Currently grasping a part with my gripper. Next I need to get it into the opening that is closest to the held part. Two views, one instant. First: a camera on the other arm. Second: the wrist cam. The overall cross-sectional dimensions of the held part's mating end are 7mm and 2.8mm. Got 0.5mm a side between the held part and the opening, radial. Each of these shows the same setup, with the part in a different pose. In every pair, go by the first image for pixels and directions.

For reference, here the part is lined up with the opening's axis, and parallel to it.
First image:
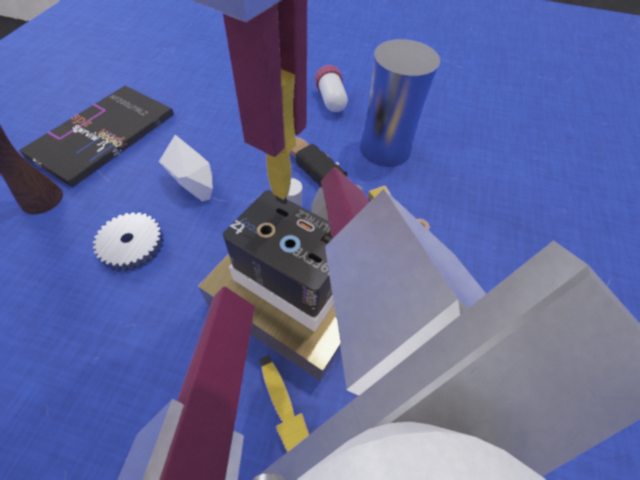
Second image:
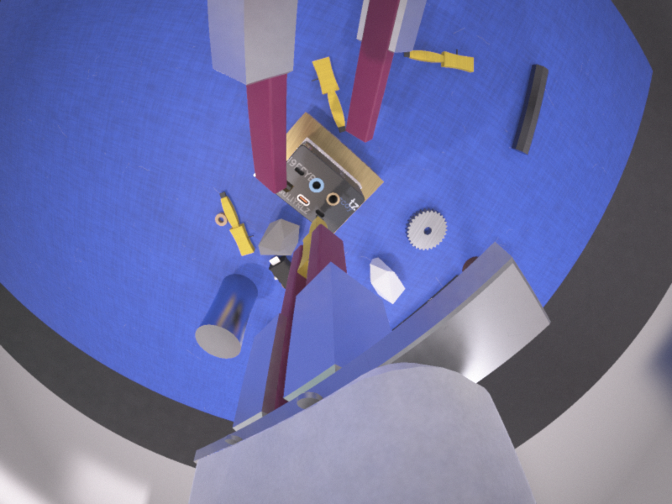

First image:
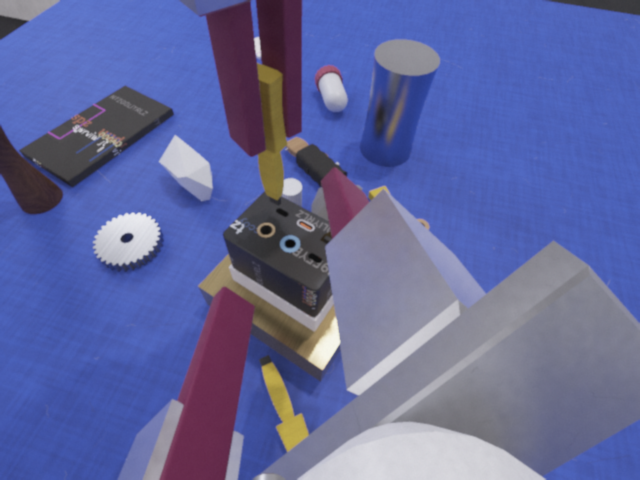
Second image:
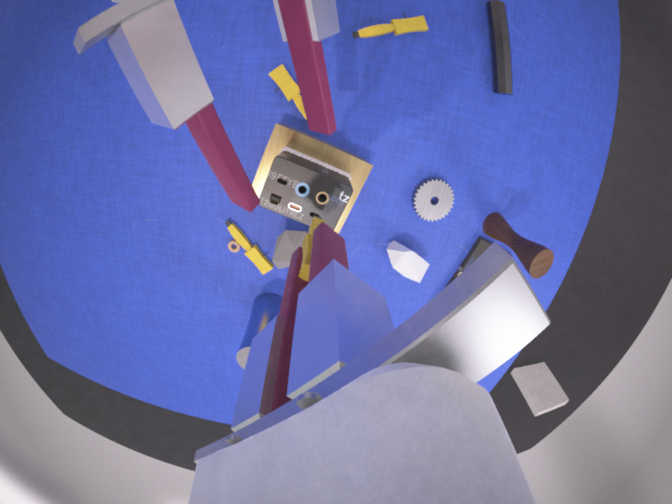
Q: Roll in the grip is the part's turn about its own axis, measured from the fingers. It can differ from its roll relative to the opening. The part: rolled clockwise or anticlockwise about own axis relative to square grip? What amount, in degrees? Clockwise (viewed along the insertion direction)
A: Anticlockwise, 18 deg
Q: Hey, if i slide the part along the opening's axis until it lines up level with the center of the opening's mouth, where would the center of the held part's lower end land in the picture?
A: (276, 214)

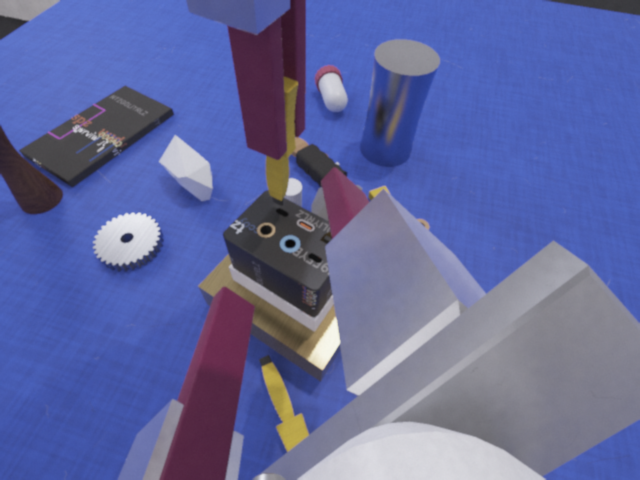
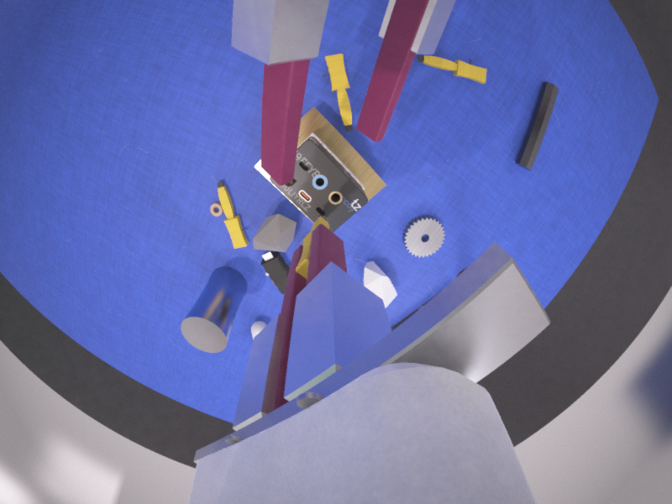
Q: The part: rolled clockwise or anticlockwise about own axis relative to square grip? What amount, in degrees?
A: 0 deg
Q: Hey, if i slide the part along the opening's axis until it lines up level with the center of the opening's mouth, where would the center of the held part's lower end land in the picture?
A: (278, 208)

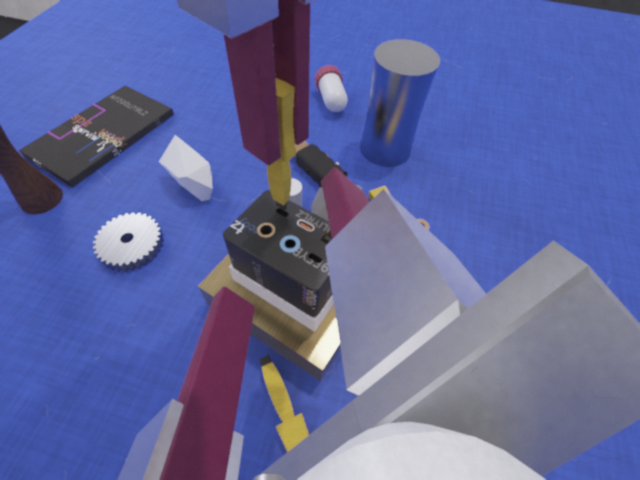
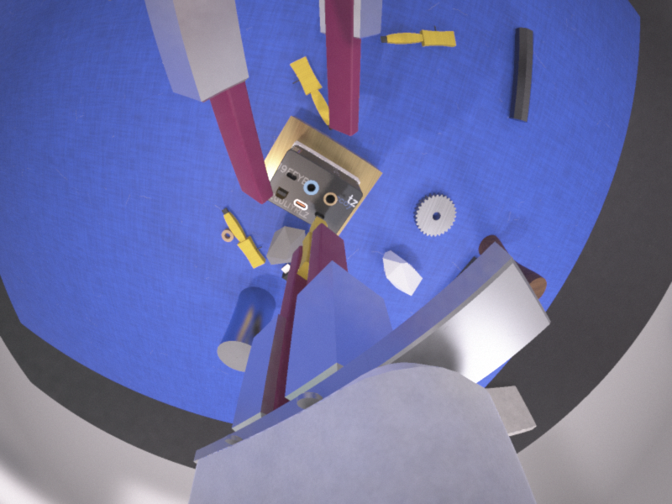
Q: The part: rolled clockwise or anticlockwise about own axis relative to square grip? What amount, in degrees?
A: Anticlockwise, 9 deg
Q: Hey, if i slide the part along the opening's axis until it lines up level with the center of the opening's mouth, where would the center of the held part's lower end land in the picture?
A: (282, 212)

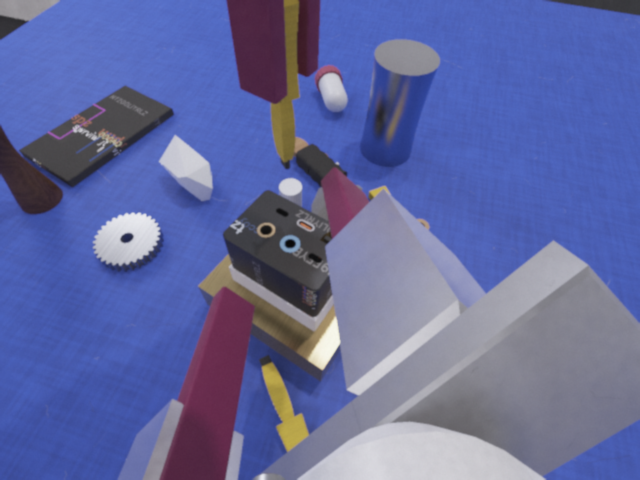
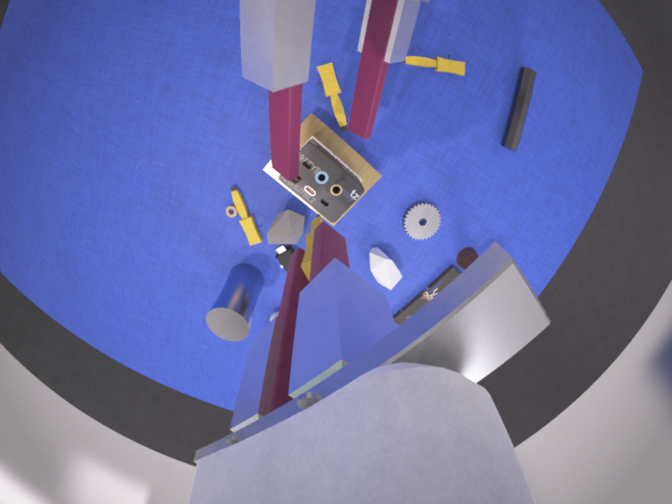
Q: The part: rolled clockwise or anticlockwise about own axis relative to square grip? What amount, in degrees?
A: Clockwise, 26 deg
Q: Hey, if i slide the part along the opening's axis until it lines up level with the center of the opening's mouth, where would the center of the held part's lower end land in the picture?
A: (288, 212)

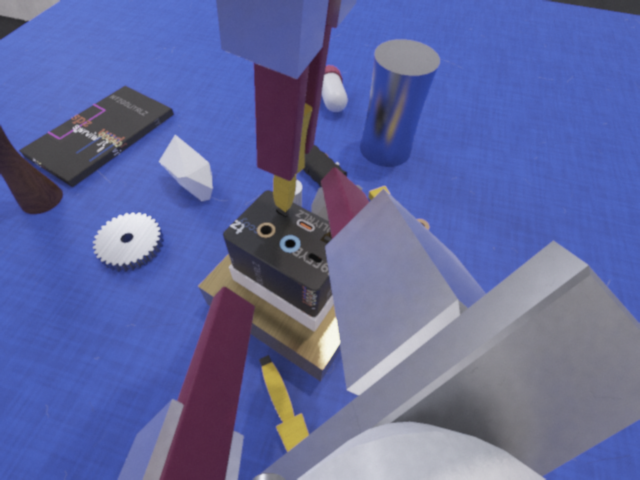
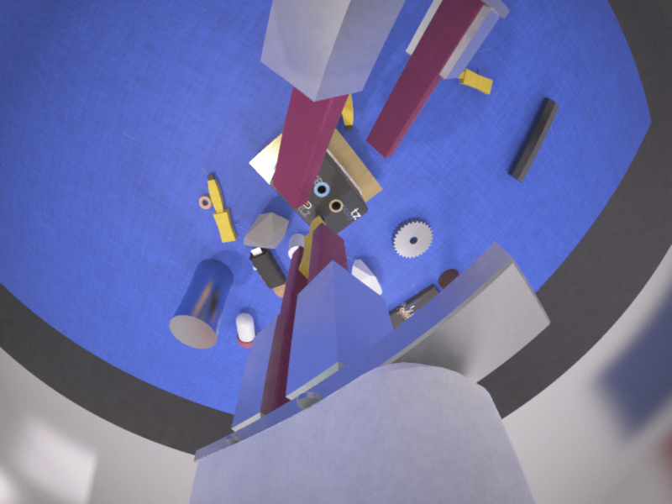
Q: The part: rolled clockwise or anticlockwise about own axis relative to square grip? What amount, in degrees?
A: Clockwise, 12 deg
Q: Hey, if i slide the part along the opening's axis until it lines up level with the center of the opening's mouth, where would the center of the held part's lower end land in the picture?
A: (282, 212)
